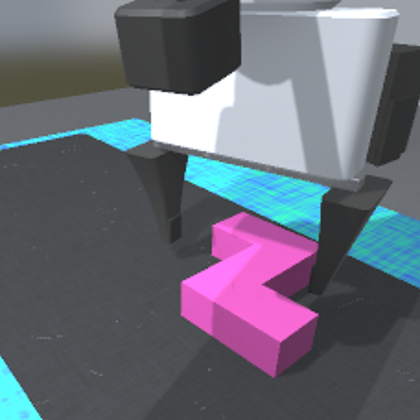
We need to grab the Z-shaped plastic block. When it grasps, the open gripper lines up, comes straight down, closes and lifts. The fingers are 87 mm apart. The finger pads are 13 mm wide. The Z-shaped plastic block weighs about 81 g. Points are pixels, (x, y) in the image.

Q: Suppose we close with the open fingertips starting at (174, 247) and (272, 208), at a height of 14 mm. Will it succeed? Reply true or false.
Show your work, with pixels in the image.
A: Way in: clear.
The fingers overlap it by 7 mm from their tips.
Width at the pads: 27 mm
Once gripped, the pads press on it head-on.
Weight: about 81 g
Center of mass: (255, 279), 54 mm horizontally from the middle of where it's gripped
The pads can hold that.
Answer: true
